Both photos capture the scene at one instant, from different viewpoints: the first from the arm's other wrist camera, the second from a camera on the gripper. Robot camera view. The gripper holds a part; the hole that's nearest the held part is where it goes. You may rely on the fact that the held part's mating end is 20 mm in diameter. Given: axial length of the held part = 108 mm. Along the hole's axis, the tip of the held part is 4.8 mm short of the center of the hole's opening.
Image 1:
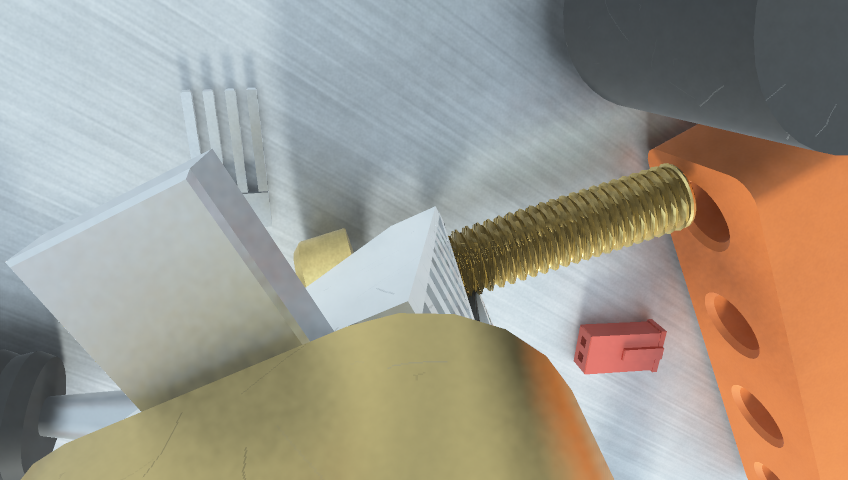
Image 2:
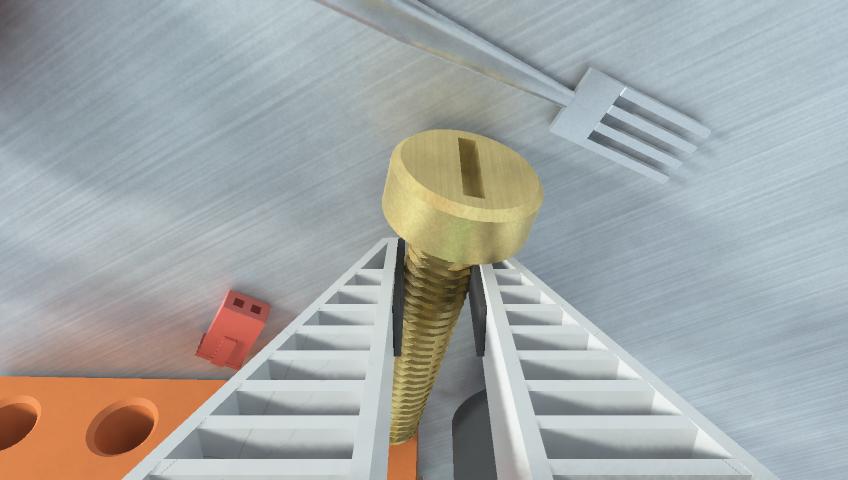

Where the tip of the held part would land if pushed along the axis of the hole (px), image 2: [390, 429]
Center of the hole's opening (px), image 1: [699, 215]
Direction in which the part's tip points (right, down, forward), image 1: [0.95, -0.30, 0.10]
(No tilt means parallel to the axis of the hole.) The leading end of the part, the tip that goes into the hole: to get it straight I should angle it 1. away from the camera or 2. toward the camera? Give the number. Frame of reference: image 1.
2
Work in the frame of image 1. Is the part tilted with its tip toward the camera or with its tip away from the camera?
It's tilted 6.4° with its tip away from the camera.
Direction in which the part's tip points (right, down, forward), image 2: [-0.21, 0.76, 0.61]
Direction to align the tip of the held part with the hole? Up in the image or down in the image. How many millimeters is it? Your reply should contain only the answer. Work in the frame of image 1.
8.4 mm down
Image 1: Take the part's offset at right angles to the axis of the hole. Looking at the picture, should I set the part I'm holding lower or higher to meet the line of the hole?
lower
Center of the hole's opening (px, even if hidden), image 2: [363, 430]
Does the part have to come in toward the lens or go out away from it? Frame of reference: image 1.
out
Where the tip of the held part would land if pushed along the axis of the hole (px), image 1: [690, 187]
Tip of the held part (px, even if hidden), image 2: [390, 421]
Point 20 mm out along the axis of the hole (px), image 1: [641, 248]
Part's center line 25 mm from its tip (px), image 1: [596, 220]
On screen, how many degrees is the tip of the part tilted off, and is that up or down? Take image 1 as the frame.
10.4°, down
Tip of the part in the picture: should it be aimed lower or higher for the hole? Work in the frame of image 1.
higher
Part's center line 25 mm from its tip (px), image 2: [403, 378]
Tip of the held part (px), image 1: [676, 195]
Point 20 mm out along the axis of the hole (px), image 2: [359, 396]
